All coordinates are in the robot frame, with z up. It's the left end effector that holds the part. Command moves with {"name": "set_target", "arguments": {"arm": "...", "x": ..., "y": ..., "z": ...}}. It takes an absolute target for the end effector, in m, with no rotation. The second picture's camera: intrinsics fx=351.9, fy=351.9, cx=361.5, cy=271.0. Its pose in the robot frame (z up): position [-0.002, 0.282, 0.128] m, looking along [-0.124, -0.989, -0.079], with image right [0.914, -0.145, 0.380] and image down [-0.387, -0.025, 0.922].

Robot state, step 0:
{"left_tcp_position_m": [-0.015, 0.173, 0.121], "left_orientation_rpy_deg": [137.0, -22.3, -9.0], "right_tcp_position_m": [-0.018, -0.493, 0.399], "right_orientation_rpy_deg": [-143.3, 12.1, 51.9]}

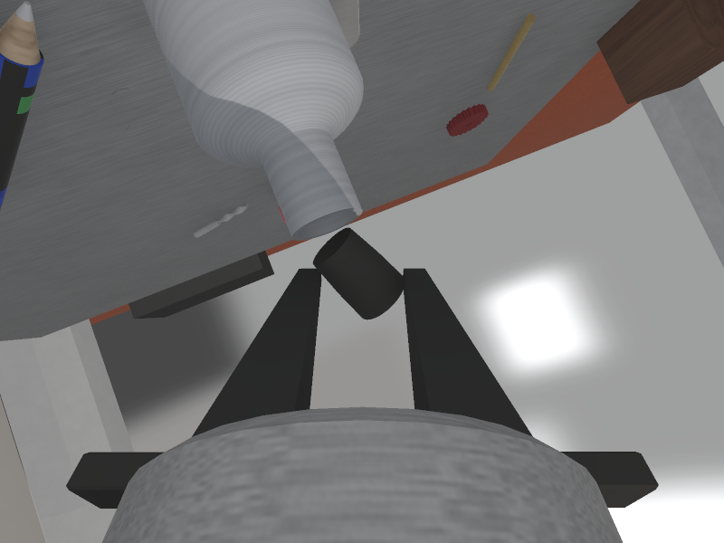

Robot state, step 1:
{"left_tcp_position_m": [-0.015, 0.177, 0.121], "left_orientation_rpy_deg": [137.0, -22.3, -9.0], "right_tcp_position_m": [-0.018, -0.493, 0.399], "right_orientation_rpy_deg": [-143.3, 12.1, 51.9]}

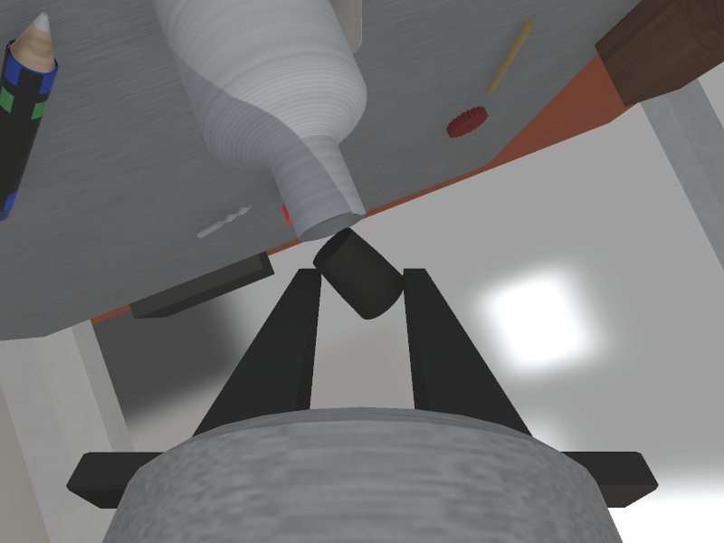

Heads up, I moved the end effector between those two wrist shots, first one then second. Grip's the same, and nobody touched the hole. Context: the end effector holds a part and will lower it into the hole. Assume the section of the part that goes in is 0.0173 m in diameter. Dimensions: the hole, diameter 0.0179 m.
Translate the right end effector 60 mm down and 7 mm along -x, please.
{"name": "set_target", "arguments": {"arm": "right", "x": -0.025, "y": -0.493, "z": 0.339}}
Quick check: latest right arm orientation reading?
[-143.3, 12.1, 51.9]
